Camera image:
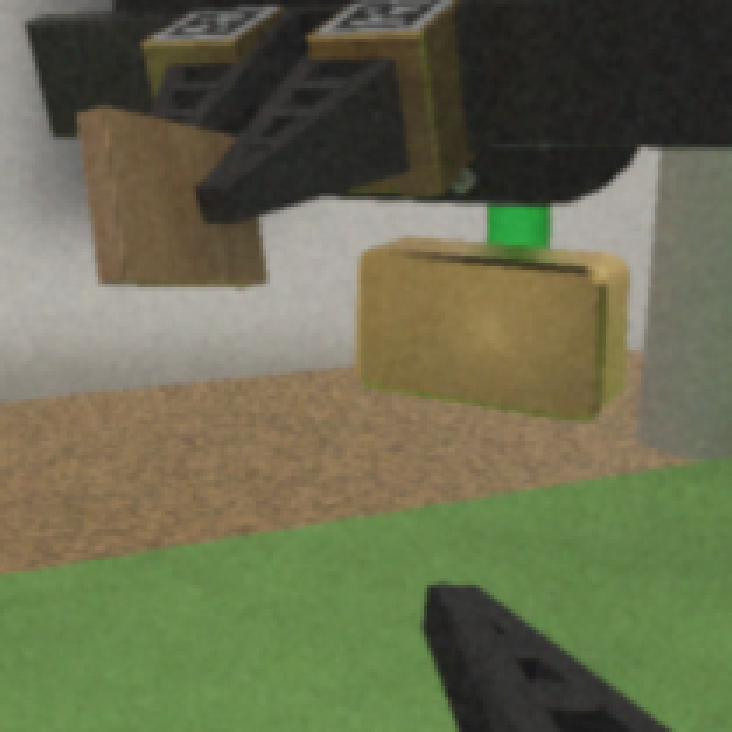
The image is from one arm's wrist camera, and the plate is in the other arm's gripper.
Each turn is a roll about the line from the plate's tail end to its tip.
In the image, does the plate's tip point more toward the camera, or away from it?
Toward
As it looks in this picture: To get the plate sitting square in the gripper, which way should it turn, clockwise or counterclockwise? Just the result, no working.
Clockwise
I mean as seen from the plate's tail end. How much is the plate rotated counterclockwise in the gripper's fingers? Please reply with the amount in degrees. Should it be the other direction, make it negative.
-14
